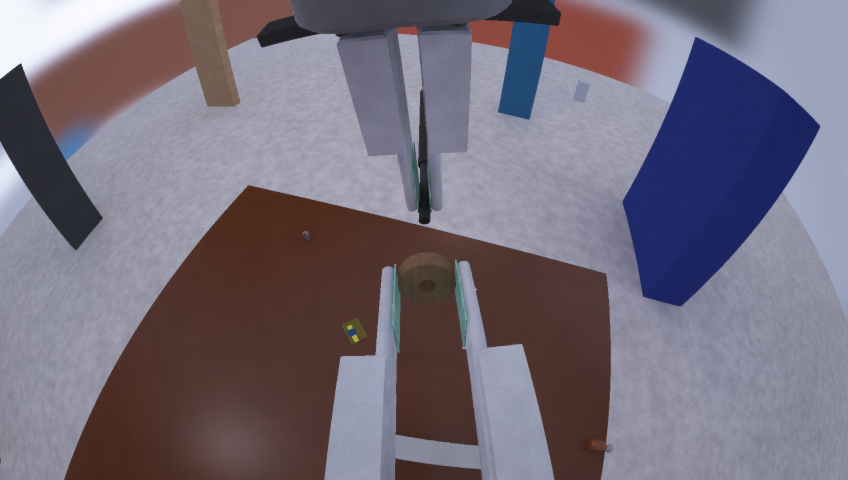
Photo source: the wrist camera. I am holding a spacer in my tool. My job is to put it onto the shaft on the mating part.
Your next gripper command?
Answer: Swing the spacer's tail end 3.4 degrees to the left and 20.5 degrees away from the viewer, pivoting on its leading end. Move the spacer 1.5 mm to the left and 1.0 mm toward the viewer. Then guide it straight on.
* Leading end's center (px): [426, 273]
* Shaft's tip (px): [424, 221]
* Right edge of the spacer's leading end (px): [453, 272]
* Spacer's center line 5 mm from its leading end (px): [426, 279]
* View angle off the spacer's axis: 43.0 degrees
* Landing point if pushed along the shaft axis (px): [426, 222]
